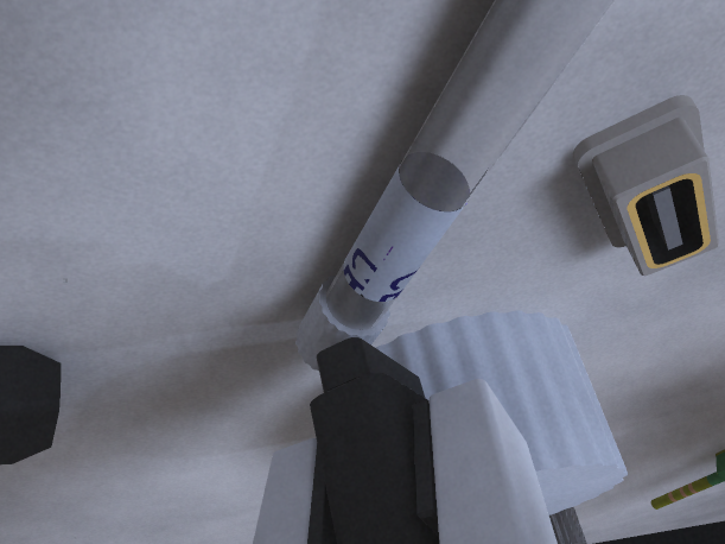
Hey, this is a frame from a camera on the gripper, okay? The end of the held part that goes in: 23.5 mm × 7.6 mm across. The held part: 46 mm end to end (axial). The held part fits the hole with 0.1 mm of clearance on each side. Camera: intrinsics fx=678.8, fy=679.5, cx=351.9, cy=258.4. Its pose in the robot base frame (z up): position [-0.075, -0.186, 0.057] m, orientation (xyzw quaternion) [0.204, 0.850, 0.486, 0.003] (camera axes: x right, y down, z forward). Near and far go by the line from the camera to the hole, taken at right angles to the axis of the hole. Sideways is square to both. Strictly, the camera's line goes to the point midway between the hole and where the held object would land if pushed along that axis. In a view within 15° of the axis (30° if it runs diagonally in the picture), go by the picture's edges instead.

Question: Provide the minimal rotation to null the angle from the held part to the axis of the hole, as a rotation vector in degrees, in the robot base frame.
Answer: [-1, 2, 0]

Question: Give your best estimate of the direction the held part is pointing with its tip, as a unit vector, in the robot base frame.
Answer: [0.04, 0.02, -1.00]

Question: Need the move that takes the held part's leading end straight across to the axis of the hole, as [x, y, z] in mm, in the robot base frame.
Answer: [-49.0, 0.5, 0.0]

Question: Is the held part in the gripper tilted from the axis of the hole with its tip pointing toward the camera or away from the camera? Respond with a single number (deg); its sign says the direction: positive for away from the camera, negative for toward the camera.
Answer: 1

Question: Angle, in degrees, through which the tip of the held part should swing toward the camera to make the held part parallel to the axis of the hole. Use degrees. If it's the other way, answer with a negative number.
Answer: 1

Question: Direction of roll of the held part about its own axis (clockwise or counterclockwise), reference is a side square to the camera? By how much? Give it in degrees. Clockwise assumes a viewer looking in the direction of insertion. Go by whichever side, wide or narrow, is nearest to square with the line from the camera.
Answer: Counterclockwise, 22 degrees

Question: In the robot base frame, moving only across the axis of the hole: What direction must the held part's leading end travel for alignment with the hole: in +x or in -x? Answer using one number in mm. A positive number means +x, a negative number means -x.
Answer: -49

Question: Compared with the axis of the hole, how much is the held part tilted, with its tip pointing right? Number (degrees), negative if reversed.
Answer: -2

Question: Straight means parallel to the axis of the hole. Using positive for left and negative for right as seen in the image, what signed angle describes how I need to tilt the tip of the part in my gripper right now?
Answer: -2°
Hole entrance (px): [671, 225]
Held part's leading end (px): [371, 367]
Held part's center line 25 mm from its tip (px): [413, 531]
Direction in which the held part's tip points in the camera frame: [-0.22, -0.80, 0.55]
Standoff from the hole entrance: 6 mm
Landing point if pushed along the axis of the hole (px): [363, 332]
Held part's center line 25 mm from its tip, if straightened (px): [408, 534]
